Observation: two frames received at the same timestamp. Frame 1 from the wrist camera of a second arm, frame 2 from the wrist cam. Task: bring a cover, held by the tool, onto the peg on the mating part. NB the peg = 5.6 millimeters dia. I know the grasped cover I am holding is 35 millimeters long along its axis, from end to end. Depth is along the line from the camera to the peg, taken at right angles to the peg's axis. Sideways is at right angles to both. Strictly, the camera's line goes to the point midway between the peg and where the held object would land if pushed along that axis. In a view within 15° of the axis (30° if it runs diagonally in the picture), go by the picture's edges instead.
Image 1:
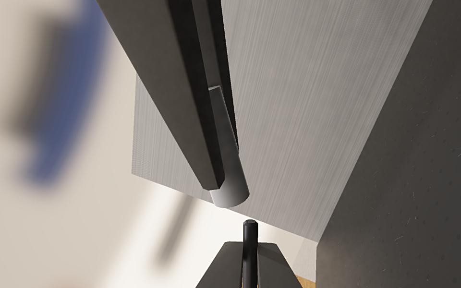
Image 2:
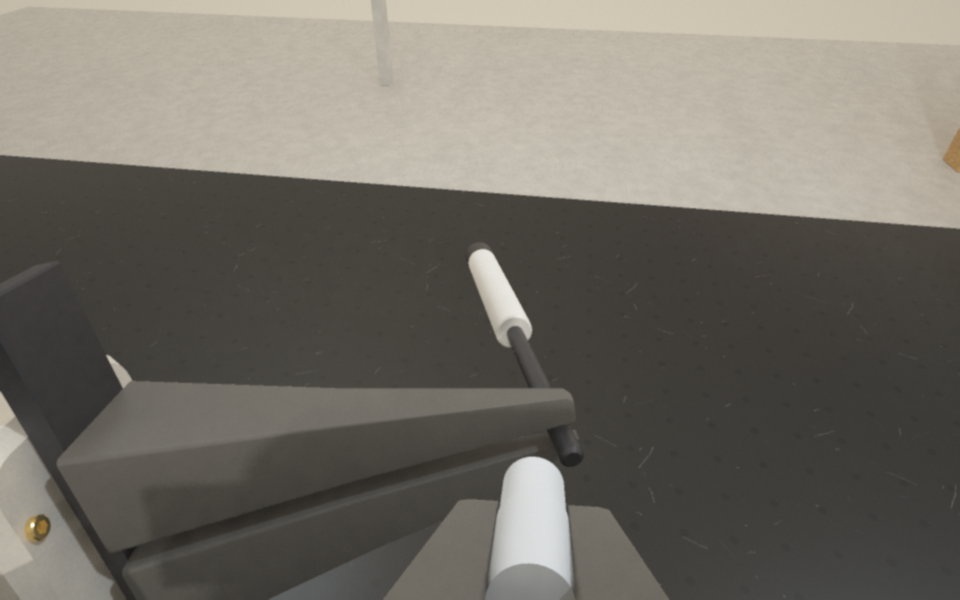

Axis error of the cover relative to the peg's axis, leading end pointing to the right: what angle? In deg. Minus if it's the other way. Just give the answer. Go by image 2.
+9

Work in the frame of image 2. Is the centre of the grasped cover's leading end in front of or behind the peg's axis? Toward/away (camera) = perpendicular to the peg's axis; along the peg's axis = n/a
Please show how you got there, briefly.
Image 2: leading end at (533, 484), peg at (572, 459)
Image 1: leading end at (231, 198), peg at (250, 221)
Let g be the gap along the axis, d the offset away from image 2's camera, and s the offset to the right in image 2
s ≈ -9.6 mm
In image 2 it looks 1.3 mm out along the axis: 0.66 g + 0.75 d + 0.04 s = 1.3
In image 1 it looks 6.8 mm out along the axis: 0.93 g + 0.06 d + 0.36 s = 6.8
Solving: g = 11.5 mm, d = -7.9 mm
Answer: in front

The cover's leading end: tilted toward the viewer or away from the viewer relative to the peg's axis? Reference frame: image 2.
away
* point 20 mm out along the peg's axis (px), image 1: (251, 166)
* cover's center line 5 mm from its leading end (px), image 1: (227, 184)
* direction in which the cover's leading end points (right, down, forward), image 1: [0.27, 0.92, 0.27]
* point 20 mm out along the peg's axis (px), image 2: (603, 525)
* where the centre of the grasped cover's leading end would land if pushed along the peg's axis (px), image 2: (521, 449)
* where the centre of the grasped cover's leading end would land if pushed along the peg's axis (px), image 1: (231, 233)
